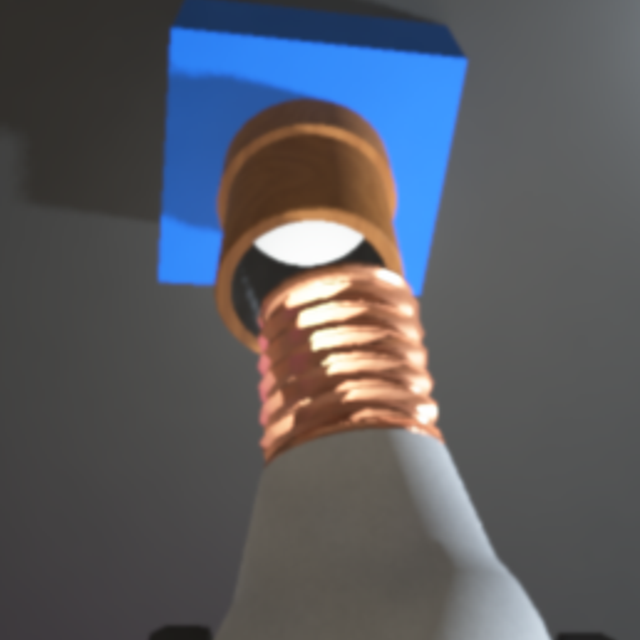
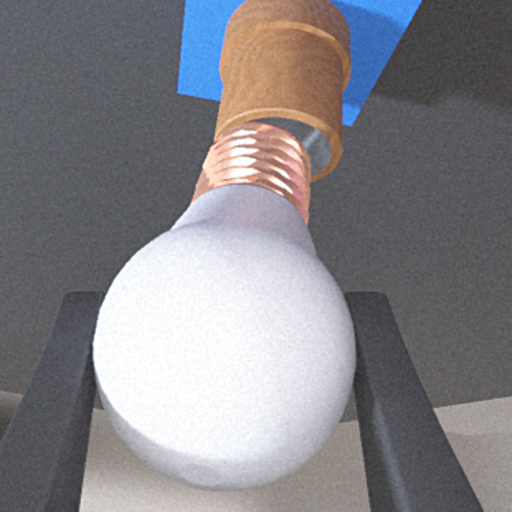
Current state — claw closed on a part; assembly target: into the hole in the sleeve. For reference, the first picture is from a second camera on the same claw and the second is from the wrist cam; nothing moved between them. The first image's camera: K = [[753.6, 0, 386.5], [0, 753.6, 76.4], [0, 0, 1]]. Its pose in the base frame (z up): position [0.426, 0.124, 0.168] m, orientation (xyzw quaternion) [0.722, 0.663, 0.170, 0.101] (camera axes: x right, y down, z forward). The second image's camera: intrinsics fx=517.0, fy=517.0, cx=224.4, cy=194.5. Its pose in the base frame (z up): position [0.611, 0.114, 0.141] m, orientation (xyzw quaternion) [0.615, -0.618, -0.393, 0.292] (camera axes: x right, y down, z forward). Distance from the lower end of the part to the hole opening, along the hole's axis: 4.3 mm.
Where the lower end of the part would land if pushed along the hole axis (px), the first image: (336, 287)
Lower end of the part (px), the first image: (337, 303)
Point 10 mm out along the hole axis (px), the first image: (312, 330)
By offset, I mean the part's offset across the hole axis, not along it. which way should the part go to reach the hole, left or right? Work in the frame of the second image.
right
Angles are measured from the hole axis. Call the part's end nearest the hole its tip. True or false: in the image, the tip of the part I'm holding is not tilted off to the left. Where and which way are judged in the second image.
True
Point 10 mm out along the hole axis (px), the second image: (274, 185)
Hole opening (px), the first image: (310, 289)
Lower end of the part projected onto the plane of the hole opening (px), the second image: (259, 151)
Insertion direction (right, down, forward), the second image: [0.12, -0.85, 0.52]
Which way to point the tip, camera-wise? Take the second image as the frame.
Toward the camera.
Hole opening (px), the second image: (277, 152)
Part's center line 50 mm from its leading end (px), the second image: (227, 328)
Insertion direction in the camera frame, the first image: [-0.11, -0.37, 0.92]
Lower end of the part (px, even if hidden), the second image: (258, 165)
